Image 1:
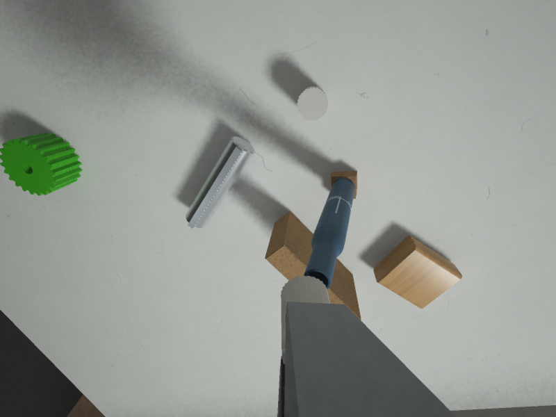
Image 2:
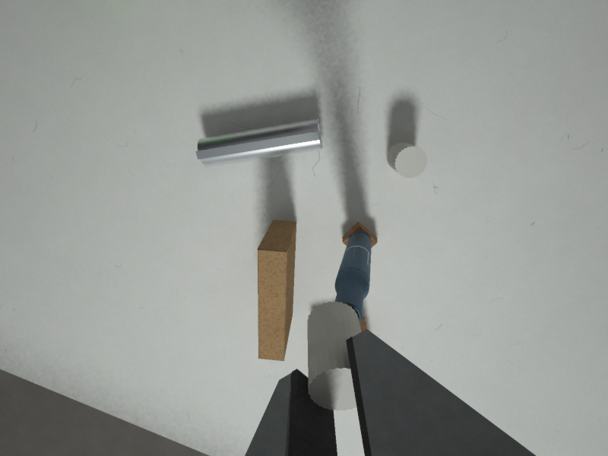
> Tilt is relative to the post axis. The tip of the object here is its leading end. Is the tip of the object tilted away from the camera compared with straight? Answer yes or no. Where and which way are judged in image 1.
yes

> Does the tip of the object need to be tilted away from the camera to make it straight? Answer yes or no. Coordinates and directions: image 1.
no

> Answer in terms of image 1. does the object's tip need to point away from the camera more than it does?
no

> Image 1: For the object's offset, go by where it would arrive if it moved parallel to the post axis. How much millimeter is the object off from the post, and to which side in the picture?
3.0 mm to the left

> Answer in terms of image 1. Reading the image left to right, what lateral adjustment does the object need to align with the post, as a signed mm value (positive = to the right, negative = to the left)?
+3.0 mm

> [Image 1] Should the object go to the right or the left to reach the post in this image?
The right

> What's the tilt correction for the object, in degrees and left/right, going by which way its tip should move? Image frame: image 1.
17.7° right

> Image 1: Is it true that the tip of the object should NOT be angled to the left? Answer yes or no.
yes

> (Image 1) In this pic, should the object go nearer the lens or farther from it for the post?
Nearer

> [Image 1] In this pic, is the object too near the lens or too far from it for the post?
Too far

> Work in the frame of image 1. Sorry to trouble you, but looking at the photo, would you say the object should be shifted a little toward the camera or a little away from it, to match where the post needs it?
toward
